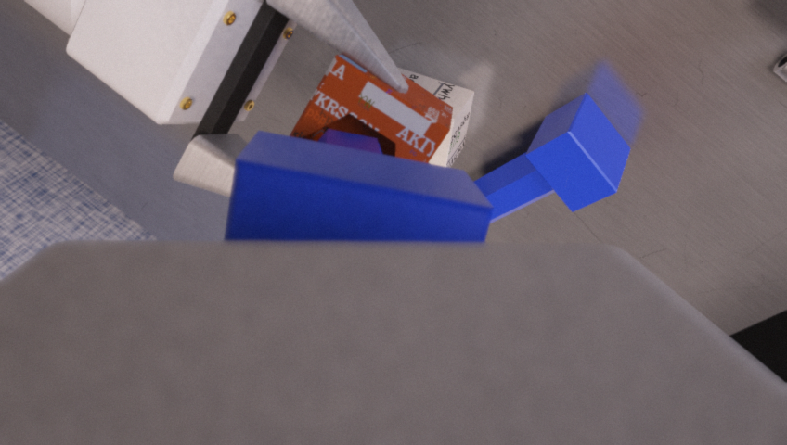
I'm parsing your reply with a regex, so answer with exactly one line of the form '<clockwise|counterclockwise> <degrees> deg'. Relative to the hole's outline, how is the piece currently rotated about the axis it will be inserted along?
counterclockwise 20 deg

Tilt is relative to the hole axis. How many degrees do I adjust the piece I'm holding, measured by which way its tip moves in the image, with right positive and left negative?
10°

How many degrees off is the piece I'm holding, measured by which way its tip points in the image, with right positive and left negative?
-10°

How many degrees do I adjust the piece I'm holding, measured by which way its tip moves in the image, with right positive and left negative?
10°
